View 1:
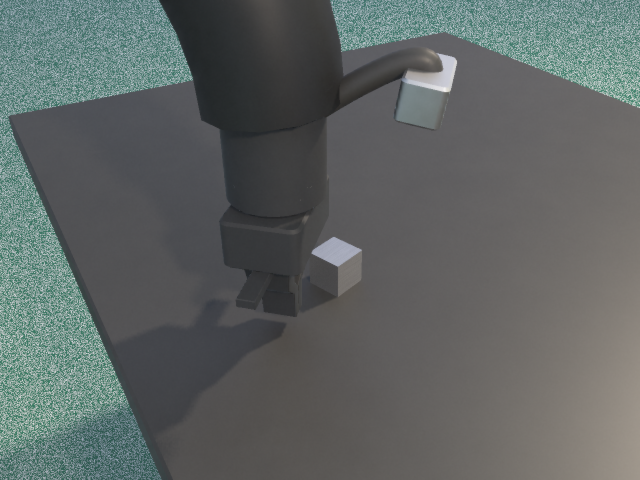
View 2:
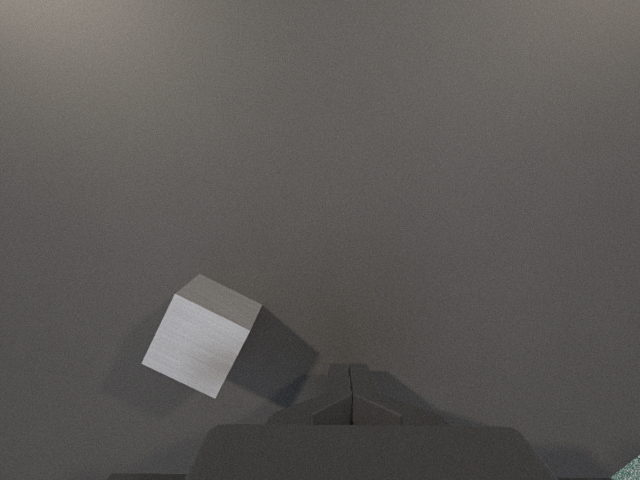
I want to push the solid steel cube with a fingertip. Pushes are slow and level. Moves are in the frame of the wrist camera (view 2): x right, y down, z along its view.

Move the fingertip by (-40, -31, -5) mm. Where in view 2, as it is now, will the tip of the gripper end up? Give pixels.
(236, 311)

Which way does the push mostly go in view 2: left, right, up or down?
left

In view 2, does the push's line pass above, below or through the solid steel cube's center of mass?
Above it

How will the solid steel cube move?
It slides, and turns counterclockwise by about 25° (seen from above).

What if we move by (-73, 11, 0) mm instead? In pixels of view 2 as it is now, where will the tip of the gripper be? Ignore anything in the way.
(150, 421)
